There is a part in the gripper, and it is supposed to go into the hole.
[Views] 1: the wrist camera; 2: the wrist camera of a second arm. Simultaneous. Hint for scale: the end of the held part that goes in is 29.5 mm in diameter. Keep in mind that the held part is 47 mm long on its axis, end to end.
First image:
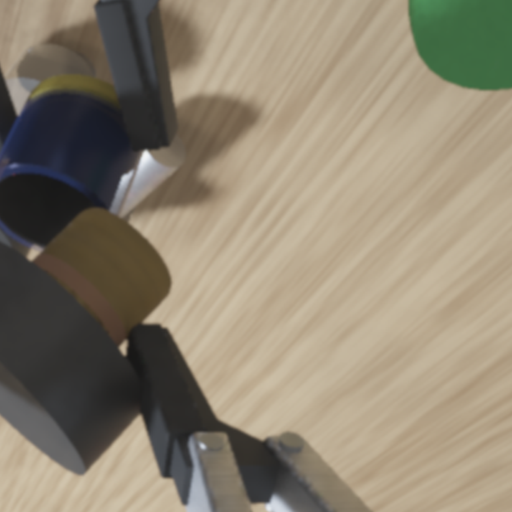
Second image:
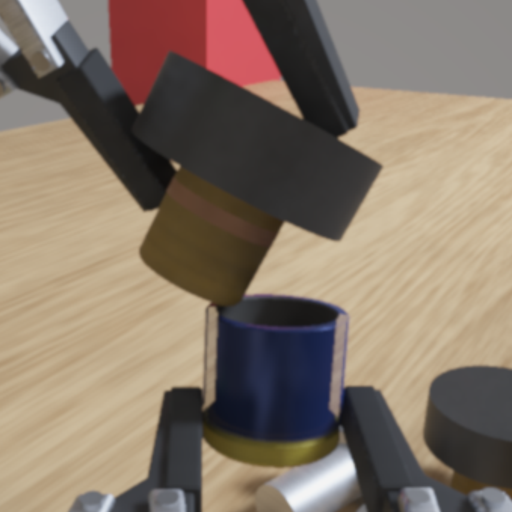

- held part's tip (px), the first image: (127, 251)
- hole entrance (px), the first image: (46, 214)
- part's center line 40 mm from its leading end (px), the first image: (14, 364)
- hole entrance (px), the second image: (276, 310)
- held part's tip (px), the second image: (188, 278)
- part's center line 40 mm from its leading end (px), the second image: (262, 136)
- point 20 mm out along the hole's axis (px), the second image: (281, 231)
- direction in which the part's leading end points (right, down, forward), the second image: [-0.46, 0.85, 0.25]
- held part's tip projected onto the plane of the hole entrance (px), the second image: (188, 301)
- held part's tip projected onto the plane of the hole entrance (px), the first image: (134, 232)

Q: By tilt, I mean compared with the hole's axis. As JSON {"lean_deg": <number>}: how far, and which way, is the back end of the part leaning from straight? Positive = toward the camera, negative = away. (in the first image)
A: {"lean_deg": -13}

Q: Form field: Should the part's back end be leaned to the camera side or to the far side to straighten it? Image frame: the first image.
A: The back end should be leaned 13° to the camera side.

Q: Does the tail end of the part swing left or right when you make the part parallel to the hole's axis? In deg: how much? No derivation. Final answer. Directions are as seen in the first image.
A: right, 22 degrees

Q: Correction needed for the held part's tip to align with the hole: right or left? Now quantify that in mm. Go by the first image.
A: left, 22.4 mm

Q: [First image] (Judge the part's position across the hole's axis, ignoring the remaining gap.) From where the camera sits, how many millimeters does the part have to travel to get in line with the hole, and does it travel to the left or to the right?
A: 22.4 mm, to the left

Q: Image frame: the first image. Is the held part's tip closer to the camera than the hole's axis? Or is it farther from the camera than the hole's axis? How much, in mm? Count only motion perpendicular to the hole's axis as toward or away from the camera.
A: closer, 6.6 mm

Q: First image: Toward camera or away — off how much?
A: 6.6 mm toward the camera.

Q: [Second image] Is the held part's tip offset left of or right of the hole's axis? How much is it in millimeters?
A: left, 22.7 mm

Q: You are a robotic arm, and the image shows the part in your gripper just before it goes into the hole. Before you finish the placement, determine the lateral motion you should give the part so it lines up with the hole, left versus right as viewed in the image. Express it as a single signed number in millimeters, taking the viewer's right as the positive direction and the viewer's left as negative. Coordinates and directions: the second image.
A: +22.7 mm
